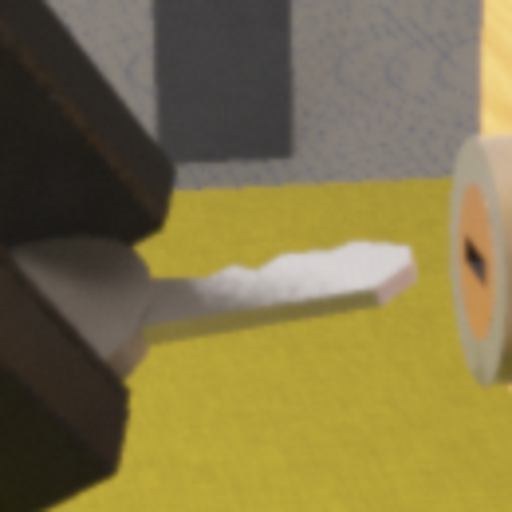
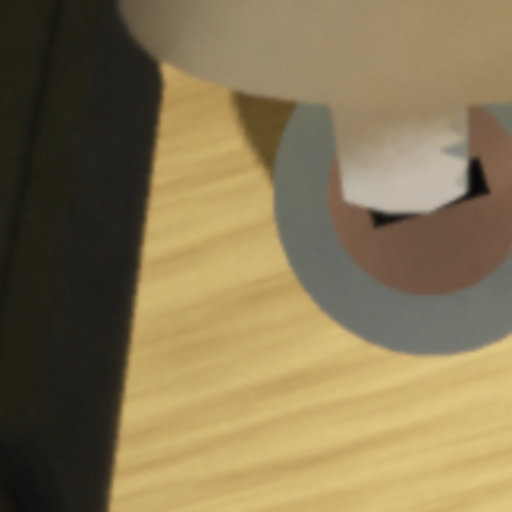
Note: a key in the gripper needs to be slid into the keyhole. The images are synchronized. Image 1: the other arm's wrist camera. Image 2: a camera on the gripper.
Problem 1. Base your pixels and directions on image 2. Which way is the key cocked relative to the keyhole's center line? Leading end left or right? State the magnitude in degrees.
12° left
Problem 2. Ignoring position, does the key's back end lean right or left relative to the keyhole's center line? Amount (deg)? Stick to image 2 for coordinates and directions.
12° right
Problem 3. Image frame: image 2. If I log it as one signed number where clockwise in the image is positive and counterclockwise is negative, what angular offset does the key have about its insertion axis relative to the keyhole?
15°
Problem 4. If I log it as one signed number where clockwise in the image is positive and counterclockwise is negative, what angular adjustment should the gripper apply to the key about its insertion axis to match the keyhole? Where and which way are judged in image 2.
-15°
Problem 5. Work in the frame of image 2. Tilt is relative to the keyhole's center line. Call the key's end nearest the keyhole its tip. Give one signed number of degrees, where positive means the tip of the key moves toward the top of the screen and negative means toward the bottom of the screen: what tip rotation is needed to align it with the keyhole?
17
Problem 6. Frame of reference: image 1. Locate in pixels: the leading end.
x=412, y=264
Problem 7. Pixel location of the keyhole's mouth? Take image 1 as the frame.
x=476, y=261
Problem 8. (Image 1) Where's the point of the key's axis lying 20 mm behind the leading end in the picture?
x=196, y=302
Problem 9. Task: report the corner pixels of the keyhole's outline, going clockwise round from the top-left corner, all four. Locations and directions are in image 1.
x=466, y=233, x=487, y=262, x=487, y=291, x=465, y=261
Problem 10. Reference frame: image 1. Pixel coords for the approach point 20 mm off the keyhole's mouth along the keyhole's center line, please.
x=254, y=273
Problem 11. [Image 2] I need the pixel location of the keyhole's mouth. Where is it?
x=426, y=192
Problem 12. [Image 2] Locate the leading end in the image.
x=408, y=196
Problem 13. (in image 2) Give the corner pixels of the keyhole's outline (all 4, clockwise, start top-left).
x=363, y=191, x=479, y=155, x=490, y=193, x=374, y=229
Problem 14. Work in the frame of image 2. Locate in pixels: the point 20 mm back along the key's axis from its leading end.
x=407, y=101
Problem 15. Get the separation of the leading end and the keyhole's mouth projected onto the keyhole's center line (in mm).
5.8
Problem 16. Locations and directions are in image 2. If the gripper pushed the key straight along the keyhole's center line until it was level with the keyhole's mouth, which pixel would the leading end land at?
x=427, y=192
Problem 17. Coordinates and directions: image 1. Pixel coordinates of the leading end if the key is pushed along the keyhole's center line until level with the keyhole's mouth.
x=476, y=261
